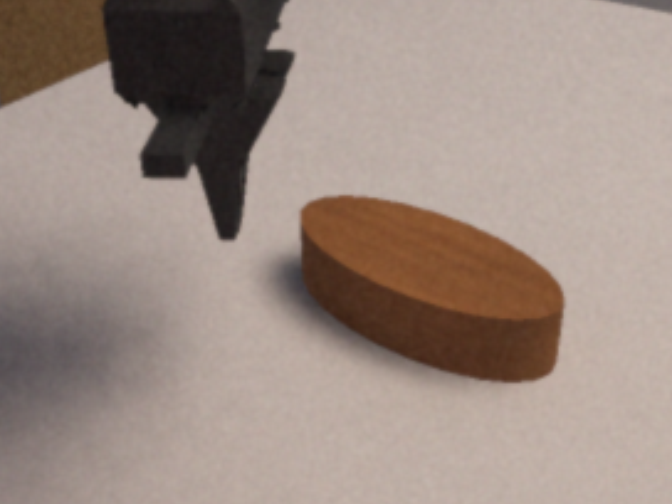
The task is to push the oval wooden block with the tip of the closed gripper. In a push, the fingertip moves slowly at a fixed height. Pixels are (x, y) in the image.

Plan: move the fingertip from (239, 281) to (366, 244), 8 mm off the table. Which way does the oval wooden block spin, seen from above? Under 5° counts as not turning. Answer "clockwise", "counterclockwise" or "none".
clockwise

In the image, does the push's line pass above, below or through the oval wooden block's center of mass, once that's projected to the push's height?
Above it

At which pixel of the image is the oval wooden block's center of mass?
(422, 282)

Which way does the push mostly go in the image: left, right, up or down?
right
